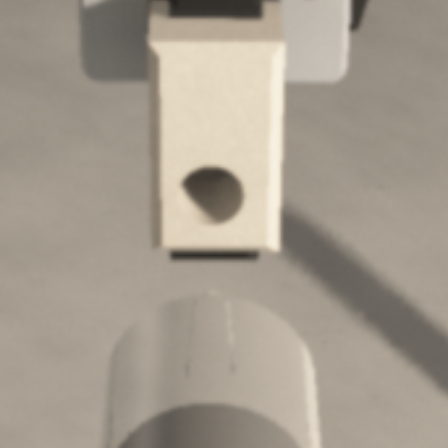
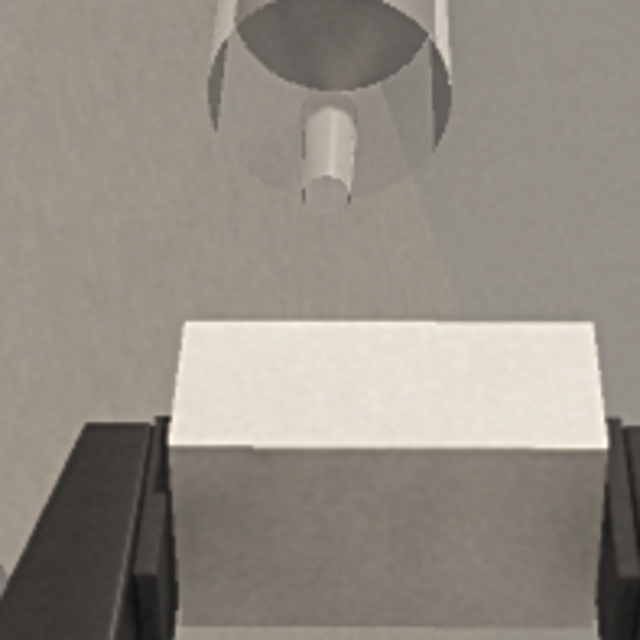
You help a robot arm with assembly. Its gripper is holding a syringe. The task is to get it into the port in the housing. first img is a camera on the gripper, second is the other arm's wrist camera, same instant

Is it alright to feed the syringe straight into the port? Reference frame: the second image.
Yes. It's lined up and straight, so slide it straight in.
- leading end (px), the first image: (210, 305)
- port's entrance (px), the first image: (211, 195)
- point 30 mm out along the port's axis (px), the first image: (210, 310)
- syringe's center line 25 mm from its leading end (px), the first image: (210, 425)
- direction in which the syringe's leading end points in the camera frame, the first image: [-0.01, -0.55, 0.84]
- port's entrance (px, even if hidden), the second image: (310, 405)
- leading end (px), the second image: (326, 196)
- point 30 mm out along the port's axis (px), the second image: (322, 193)
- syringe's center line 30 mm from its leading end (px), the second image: (332, 32)
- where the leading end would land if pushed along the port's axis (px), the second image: (315, 405)
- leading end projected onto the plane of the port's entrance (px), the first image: (211, 193)

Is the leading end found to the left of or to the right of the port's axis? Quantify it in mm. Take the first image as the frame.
0.0 mm
